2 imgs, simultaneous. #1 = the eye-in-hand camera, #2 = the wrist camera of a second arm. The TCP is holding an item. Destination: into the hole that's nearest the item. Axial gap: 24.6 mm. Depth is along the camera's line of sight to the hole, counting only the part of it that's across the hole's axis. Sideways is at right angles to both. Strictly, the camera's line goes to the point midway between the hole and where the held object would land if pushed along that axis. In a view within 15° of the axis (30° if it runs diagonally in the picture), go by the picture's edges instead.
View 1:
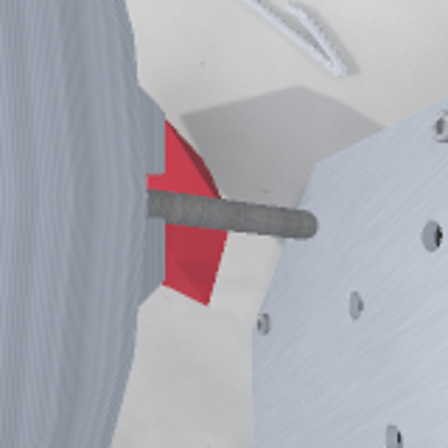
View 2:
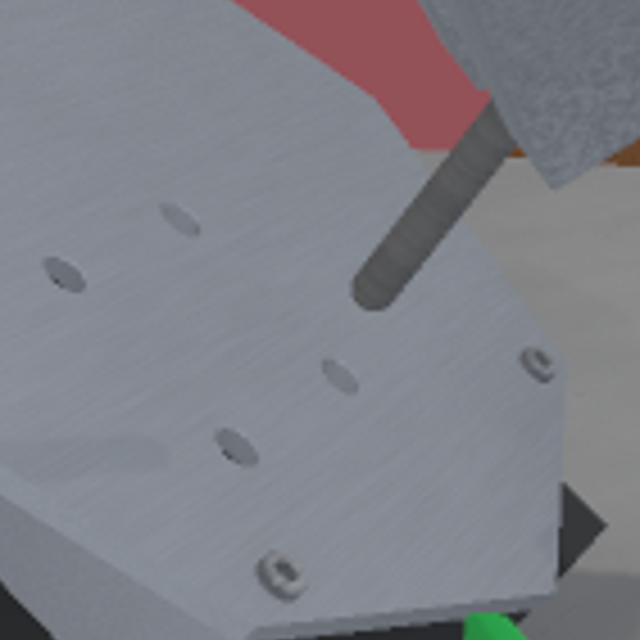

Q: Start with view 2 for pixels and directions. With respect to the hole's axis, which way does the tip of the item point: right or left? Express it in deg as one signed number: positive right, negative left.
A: 2

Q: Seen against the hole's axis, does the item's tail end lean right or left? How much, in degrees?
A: Left, 2 deg

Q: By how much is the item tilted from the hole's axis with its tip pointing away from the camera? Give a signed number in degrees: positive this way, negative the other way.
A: 6

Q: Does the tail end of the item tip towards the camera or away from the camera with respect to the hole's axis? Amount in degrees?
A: Towards, 6 deg
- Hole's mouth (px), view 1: (430, 235)
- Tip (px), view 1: (315, 226)
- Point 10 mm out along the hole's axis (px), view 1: (385, 232)
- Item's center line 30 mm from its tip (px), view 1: (157, 206)
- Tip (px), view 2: (362, 303)
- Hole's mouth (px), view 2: (238, 446)
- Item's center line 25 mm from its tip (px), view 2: (486, 144)
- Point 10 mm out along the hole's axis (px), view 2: (288, 390)
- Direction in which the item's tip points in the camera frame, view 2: [-0.44, 0.66, 0.61]
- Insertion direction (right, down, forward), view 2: [-0.52, 0.67, 0.53]
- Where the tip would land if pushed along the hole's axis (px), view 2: (237, 446)
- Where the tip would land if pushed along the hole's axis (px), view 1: (431, 235)
